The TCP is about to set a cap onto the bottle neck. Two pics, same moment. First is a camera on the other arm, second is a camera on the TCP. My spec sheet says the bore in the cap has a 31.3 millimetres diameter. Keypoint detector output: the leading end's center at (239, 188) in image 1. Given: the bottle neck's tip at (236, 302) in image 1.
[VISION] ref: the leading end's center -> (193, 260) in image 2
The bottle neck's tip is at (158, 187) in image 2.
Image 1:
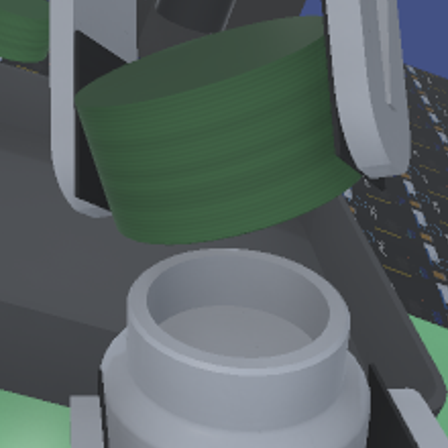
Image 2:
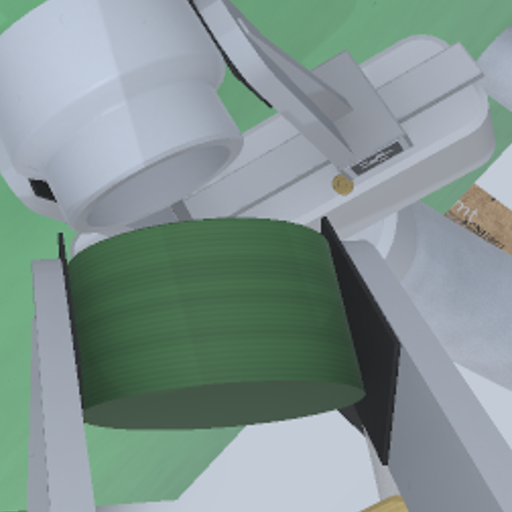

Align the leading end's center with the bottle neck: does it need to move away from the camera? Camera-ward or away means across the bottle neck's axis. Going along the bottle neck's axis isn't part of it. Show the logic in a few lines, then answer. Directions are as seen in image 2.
Image 2: leading end at (193, 260), bottle neck at (158, 187)
Image 1: leading end at (239, 188), bottle neck at (236, 302)
Let g be the gap along the axis, d the offset away from image 2's camera, and s the offset to the right in image 2
s ≈ -0.6 mm
In image 2 it looks 10.9 mm out along the axis: 0.97 g + 0.23 d = 10.9
In image 1 it looks 15.7 mm out along the axis: 0.83 g - 0.55 d = 15.7
Solving: g = 13.3 mm, d = -8.5 mm
Final answer: Yes
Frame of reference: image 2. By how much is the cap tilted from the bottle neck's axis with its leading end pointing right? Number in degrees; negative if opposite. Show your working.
Leading end at (193, 260)
10 mm back along its center line: (206, 334)
If it were straight, that would be at (230, 328)
The difference has a component of 24.3 px left
At about 7.45 px/mm, that's 24.3 / 7.45 = 3.3 mm
Its back end leans asin(3.3 / 10) = 19° that way, so its leading end points right
Final answer: 19
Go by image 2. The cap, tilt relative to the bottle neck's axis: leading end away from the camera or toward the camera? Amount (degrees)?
8 deg away
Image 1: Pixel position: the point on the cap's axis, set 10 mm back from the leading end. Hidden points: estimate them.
(218, 122)
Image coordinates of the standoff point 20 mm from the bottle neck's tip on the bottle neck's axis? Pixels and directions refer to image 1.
(244, 171)
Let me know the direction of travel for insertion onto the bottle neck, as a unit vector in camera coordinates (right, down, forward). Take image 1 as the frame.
[0.03, 0.92, 0.39]
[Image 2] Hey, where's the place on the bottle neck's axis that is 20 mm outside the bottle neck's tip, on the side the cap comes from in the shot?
(225, 310)
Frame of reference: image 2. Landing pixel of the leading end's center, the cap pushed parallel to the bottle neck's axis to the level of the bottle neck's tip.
(148, 177)
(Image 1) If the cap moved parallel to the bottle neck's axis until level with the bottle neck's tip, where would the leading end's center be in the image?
(234, 269)
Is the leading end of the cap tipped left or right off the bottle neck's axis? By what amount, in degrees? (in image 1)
19 deg right
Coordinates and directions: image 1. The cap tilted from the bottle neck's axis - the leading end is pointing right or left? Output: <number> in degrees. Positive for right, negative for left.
19
